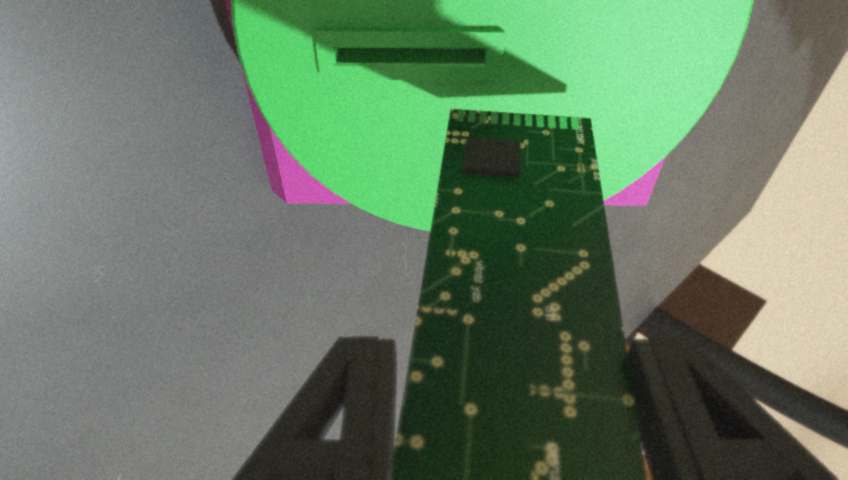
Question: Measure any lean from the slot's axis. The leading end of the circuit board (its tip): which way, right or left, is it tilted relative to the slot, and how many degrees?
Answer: Right, 8°

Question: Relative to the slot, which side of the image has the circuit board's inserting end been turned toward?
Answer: Right

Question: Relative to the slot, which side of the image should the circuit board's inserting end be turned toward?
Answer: Left

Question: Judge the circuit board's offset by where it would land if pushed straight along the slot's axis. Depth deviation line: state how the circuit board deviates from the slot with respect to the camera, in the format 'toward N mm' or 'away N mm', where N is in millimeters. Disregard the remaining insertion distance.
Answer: away 12.3 mm

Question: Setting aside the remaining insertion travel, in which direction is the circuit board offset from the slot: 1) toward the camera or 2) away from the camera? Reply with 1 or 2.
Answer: 2

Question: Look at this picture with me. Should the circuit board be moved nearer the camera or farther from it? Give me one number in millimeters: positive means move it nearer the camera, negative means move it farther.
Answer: +12.3 mm

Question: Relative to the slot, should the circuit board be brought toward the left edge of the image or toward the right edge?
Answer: It should be brought toward the left edge.

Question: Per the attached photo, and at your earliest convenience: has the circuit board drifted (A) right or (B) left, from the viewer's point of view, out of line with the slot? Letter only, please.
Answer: A
